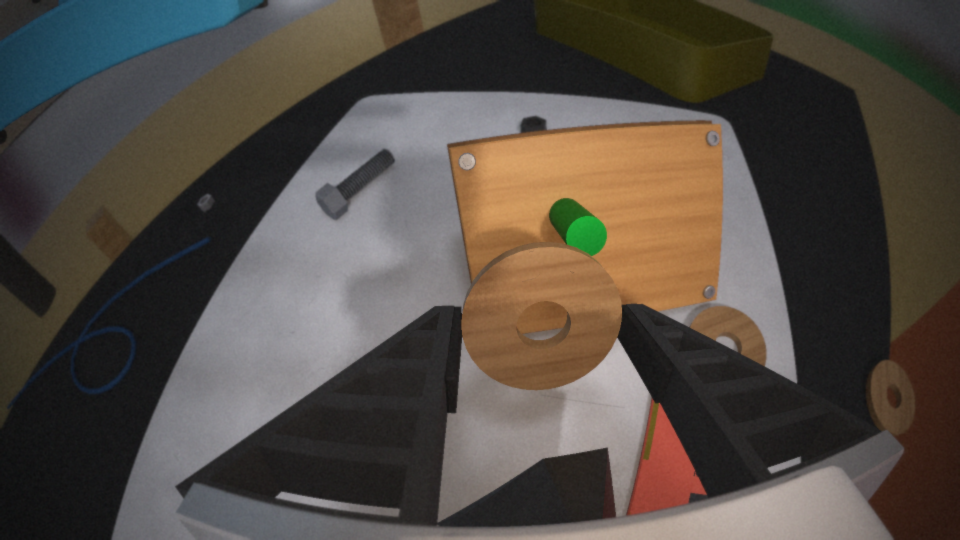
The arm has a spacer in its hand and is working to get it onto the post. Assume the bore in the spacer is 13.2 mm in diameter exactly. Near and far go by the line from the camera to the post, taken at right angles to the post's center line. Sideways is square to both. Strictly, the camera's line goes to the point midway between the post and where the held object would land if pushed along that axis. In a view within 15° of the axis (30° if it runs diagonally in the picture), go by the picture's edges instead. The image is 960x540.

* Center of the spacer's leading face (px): (541, 317)
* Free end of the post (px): (586, 236)
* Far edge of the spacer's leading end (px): (574, 370)
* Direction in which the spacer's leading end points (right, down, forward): [0.00, -0.36, 0.93]
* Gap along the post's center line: 20.2 mm
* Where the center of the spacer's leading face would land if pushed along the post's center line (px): (531, 285)
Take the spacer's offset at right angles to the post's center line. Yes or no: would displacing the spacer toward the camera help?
Yes
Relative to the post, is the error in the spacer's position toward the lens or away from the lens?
Away from the lens
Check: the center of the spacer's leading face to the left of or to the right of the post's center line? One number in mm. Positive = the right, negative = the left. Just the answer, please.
-21.3
